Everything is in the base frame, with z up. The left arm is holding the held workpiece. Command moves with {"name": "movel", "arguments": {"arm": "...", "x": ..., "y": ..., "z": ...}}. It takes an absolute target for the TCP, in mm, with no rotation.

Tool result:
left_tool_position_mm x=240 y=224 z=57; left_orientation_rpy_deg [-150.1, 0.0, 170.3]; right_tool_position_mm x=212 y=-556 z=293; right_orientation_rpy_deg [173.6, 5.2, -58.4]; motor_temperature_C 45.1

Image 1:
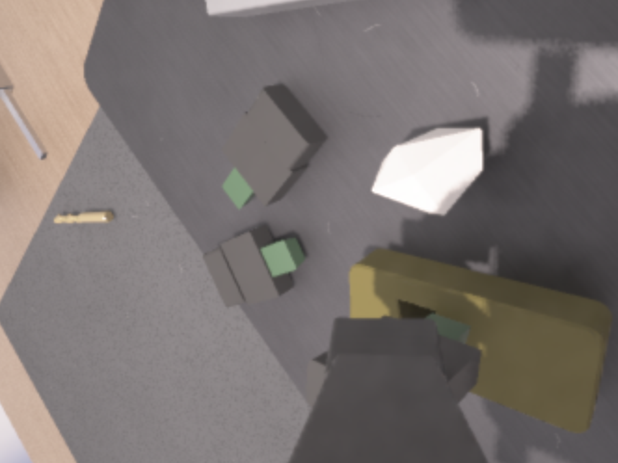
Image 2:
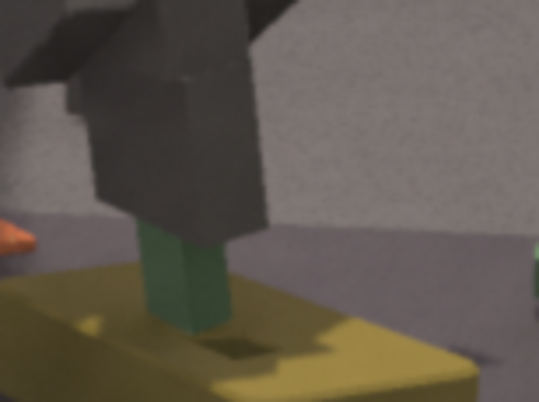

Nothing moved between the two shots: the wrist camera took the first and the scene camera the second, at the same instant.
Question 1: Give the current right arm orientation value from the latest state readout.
[173.6, 5.2, -58.4]
